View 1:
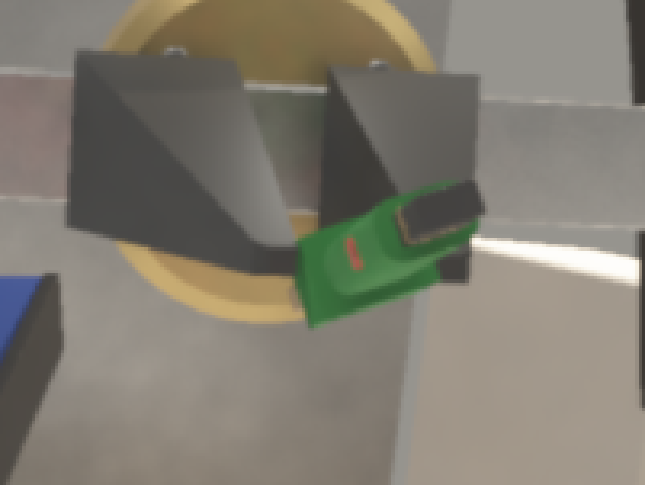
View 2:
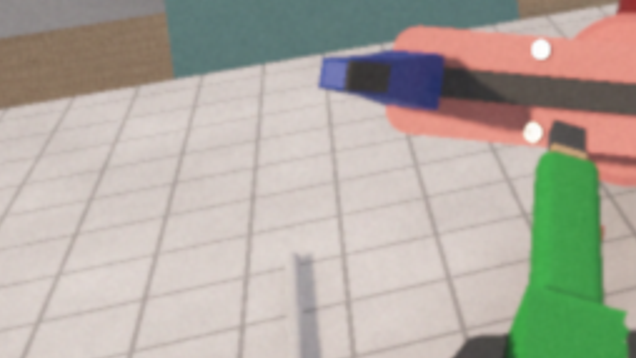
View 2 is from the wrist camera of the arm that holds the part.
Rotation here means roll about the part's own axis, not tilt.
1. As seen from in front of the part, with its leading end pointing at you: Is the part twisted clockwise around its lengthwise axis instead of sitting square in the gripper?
No

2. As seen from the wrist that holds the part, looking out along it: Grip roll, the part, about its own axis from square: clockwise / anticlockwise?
Clockwise

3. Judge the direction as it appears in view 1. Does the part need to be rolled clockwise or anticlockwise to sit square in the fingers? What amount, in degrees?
Clockwise, 21°
